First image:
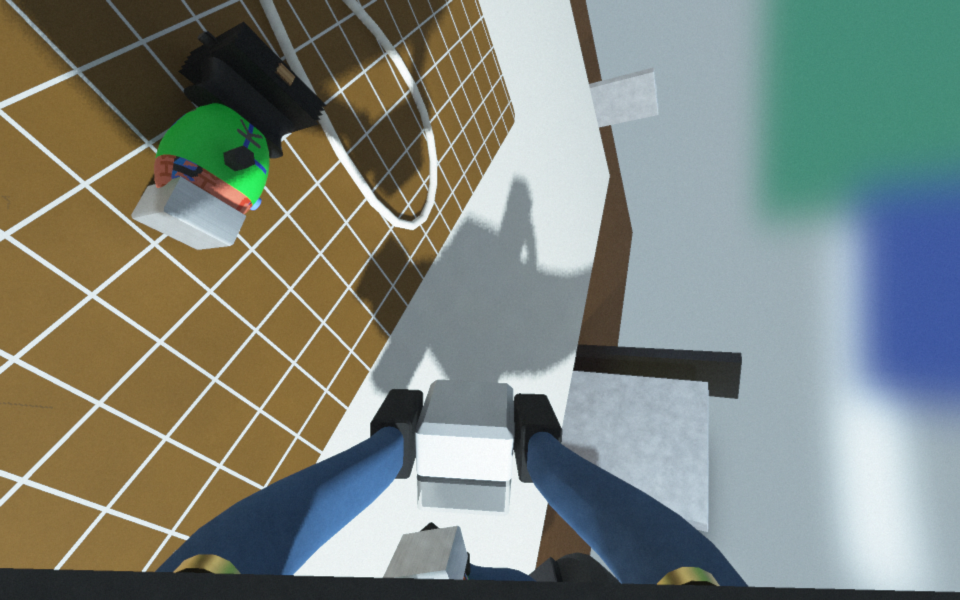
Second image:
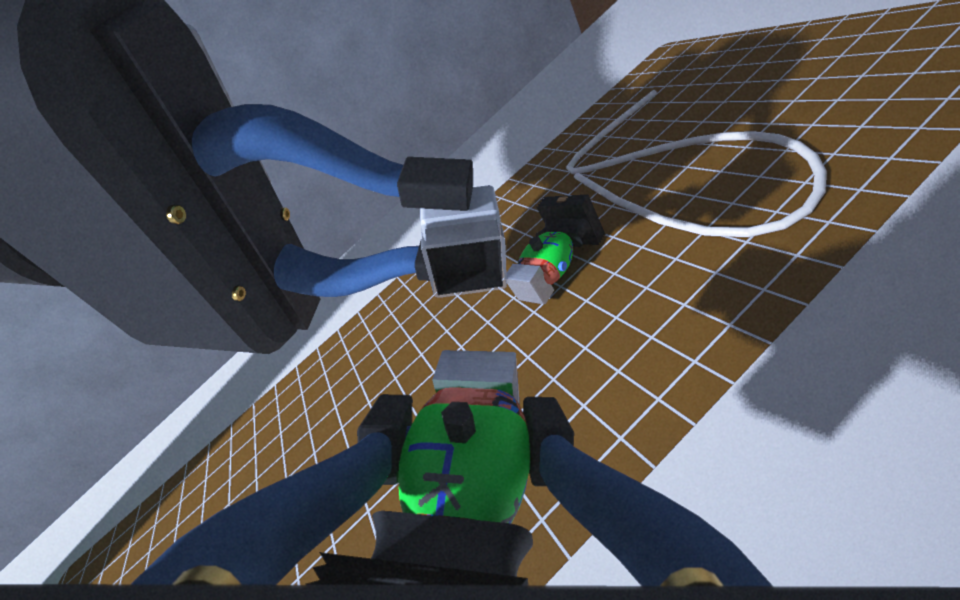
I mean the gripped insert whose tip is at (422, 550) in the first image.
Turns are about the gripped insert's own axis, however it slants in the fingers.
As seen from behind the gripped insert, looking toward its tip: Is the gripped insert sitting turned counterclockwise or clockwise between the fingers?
Counterclockwise

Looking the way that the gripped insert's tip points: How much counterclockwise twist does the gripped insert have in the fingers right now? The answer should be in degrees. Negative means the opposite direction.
+8
